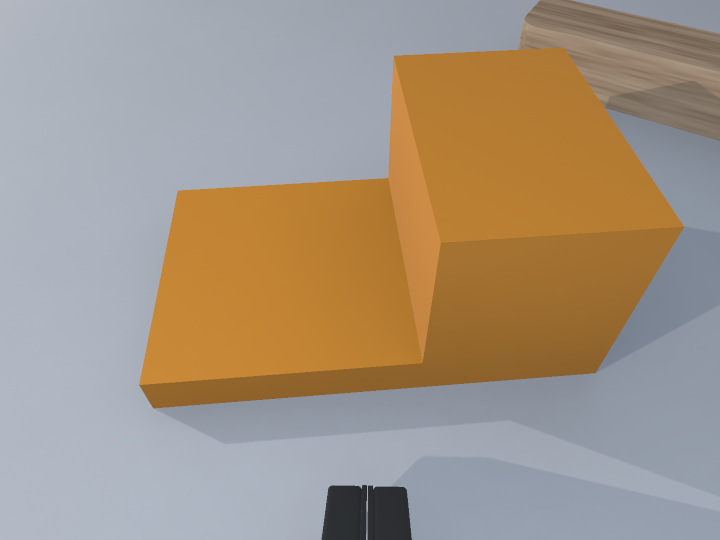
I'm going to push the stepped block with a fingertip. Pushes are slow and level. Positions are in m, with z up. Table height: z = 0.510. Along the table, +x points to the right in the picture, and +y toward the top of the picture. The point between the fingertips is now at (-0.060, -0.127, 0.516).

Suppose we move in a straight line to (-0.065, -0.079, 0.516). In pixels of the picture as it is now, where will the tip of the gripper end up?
(342, 290)

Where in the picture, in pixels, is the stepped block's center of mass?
(440, 229)

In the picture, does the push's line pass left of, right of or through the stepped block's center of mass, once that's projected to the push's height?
Left of it

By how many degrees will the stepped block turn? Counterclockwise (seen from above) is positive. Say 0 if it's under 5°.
-23
